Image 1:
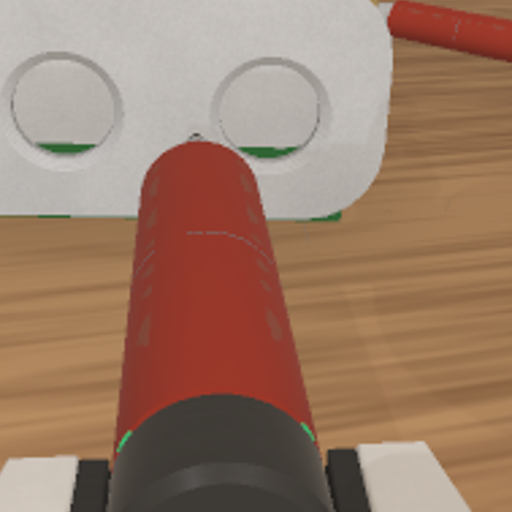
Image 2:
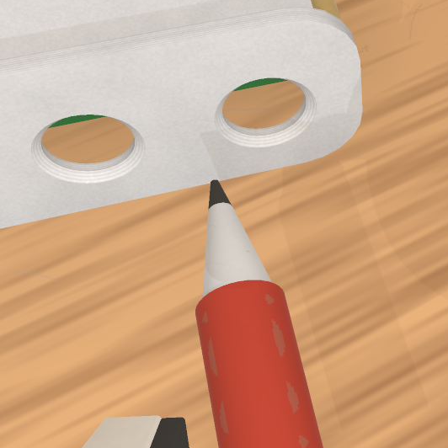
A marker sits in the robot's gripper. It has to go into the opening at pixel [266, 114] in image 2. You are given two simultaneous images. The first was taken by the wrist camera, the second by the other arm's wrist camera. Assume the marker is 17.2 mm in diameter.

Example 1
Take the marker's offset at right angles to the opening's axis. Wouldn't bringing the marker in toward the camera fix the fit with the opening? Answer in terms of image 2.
No

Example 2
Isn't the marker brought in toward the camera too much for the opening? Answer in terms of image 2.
Yes

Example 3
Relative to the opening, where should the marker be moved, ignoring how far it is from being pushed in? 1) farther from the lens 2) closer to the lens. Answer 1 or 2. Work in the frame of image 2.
1

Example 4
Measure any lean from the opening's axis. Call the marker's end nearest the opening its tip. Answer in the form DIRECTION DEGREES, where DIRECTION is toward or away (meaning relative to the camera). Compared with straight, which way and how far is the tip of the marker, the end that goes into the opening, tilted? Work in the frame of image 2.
away 2

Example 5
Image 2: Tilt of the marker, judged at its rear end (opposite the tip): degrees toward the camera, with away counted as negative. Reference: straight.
2°

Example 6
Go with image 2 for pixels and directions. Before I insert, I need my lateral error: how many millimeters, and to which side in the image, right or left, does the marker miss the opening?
14.3 mm, left
